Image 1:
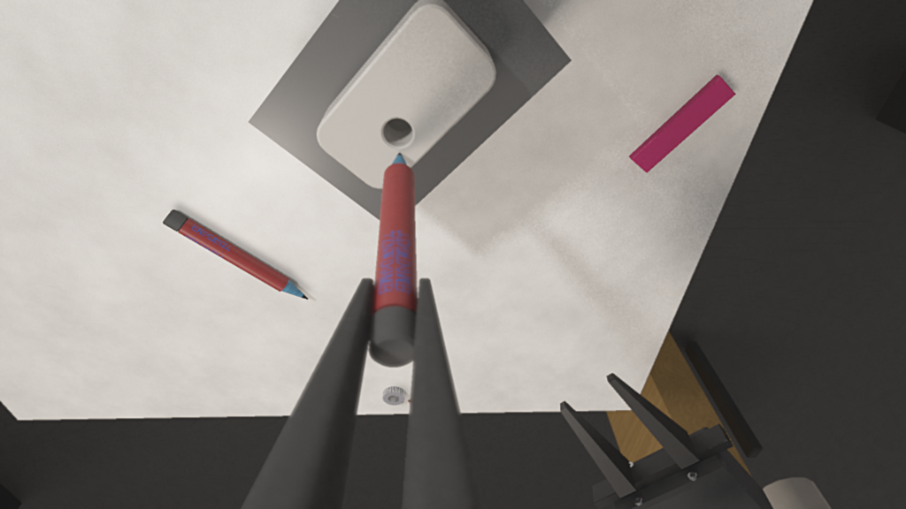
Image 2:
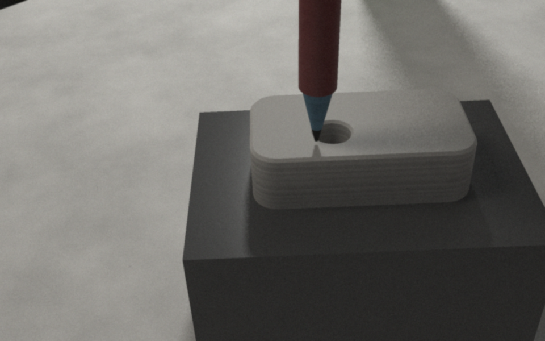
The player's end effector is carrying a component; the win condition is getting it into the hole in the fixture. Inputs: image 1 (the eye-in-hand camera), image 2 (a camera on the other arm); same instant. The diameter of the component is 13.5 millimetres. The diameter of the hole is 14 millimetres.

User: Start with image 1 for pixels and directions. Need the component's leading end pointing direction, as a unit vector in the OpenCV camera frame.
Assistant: [-0.07, -0.61, 0.79]
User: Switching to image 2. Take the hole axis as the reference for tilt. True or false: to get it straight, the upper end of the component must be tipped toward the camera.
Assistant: False
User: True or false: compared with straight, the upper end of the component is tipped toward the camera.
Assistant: True
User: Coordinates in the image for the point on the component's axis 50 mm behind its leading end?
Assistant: [319, 16]
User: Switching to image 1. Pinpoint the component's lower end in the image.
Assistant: [399, 153]
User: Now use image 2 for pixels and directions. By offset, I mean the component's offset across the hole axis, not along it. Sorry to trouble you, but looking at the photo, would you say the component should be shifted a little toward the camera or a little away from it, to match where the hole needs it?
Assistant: away
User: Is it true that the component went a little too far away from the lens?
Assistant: No
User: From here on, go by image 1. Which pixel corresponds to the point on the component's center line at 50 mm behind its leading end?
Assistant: [398, 208]
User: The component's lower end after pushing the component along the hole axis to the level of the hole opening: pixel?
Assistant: [399, 152]
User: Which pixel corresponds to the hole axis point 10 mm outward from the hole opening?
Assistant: [396, 141]
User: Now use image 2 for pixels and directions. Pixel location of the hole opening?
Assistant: [332, 131]
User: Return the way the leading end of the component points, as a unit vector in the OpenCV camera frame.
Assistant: [0.02, 0.77, 0.64]
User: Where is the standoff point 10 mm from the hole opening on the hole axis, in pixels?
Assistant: [333, 109]
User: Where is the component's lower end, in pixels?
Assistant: [316, 140]
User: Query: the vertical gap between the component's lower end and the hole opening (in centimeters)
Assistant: 0.13 cm
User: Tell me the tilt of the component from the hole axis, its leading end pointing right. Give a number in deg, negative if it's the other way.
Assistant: -1
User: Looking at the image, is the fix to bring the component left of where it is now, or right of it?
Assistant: The fix is to bring it right.
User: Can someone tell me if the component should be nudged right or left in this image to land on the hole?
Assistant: It should be nudged right.
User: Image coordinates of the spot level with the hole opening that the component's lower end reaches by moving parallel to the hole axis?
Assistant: [316, 143]
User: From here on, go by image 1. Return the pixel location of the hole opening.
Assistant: [397, 133]
